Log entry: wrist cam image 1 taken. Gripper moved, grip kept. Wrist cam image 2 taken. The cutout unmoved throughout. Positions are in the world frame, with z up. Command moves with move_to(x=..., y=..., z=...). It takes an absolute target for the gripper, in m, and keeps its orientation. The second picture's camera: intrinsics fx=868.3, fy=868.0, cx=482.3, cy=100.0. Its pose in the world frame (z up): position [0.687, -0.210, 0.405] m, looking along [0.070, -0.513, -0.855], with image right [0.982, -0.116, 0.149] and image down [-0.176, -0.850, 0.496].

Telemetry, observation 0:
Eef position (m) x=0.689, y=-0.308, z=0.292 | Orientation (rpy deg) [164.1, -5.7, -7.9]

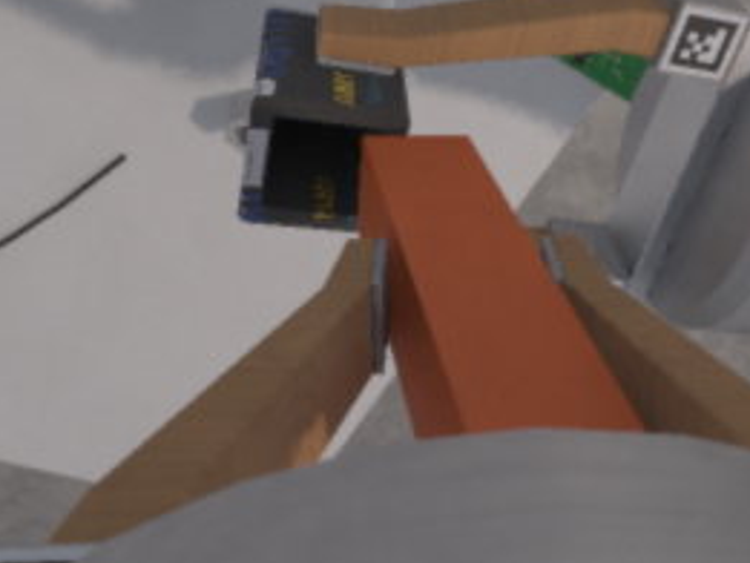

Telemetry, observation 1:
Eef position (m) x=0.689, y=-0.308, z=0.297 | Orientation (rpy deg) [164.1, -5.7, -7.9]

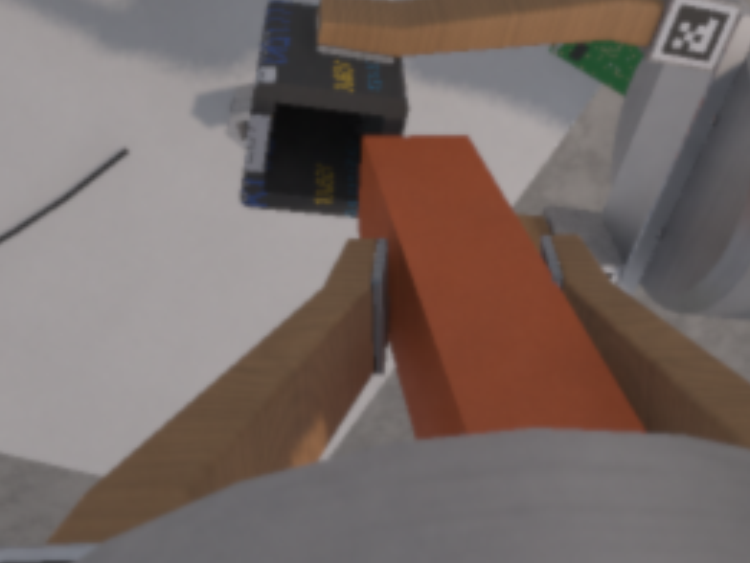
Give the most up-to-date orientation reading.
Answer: [164.1, -5.7, -7.9]
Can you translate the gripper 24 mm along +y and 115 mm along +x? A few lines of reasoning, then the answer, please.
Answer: Now at x=0.689, y=-0.308, z=0.297
Move by x=0.115, y=0.024, z=0.000
x: 0.689 + 0.115 = 0.804
y: -0.308 + 0.024 = -0.284
z: 0.297 + 0.000 = 0.297
=> move_to(x=0.804, y=-0.284, z=0.297)
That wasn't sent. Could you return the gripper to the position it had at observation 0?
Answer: move_to(x=0.689, y=-0.308, z=0.292)
